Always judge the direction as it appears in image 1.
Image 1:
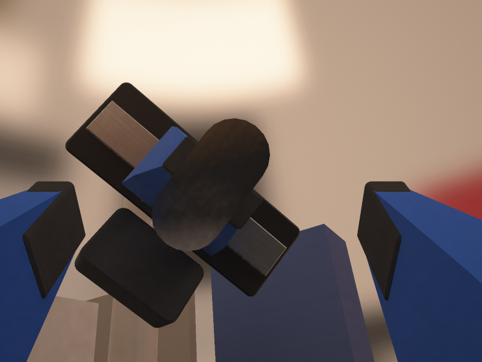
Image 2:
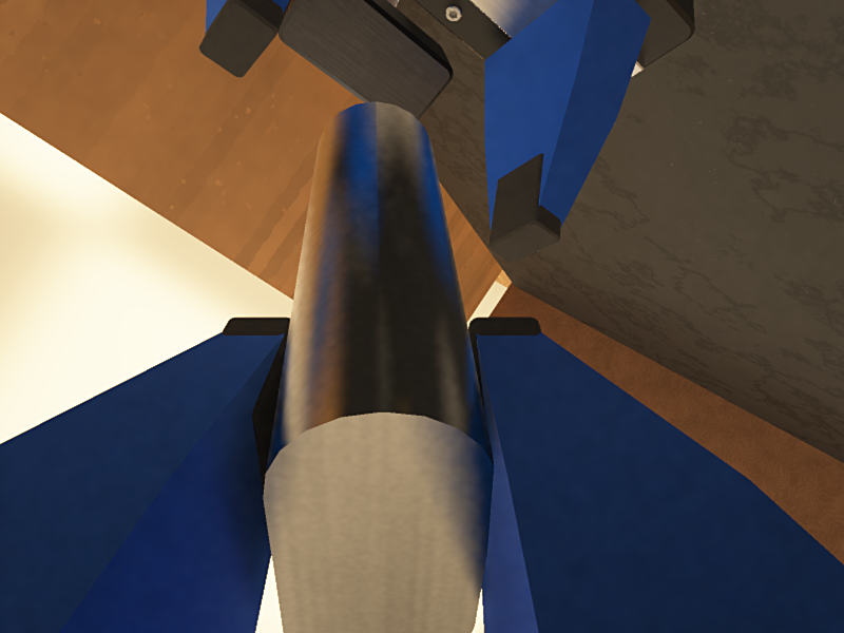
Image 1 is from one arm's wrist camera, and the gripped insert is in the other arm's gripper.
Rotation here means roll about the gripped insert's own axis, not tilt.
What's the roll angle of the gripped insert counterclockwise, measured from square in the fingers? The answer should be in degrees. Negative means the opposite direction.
3.1
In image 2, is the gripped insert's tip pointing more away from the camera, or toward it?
Away
